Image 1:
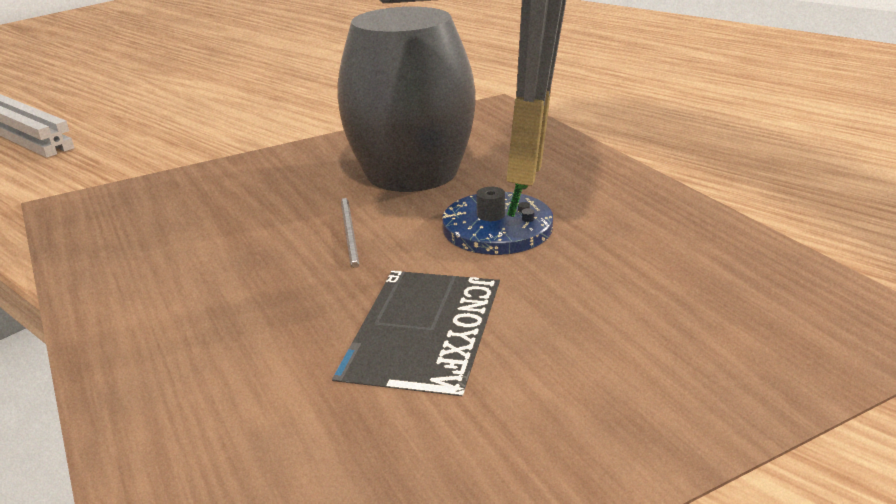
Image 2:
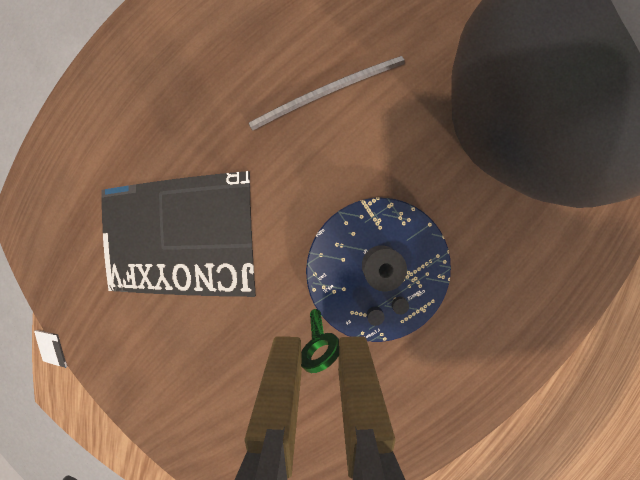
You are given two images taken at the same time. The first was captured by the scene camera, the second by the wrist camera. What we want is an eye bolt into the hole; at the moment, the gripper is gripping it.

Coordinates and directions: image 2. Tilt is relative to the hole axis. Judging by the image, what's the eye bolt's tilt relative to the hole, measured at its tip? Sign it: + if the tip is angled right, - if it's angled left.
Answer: -8°

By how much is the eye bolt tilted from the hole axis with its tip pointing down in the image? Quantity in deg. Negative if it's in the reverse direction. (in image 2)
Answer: -14

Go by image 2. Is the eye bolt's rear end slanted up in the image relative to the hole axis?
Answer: No

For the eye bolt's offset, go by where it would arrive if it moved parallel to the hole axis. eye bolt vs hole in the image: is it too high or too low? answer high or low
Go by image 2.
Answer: low

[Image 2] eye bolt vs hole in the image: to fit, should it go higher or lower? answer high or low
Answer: high

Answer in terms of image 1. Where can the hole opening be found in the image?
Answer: (490,192)

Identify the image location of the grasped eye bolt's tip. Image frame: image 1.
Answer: (510,215)

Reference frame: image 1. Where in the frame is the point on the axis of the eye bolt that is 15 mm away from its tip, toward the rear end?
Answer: (518,187)

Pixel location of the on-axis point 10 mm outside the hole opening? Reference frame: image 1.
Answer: (490,175)

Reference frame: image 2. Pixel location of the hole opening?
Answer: (385,270)

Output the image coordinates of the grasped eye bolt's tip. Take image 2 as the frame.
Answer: (315,313)

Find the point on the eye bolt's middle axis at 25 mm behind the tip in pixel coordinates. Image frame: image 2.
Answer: (320,359)

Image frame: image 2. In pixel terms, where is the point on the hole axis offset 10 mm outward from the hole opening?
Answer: (390,276)

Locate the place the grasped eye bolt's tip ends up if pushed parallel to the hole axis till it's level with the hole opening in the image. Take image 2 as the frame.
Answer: (315,312)

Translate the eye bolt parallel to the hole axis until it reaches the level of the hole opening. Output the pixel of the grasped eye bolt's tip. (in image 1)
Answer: (510,216)
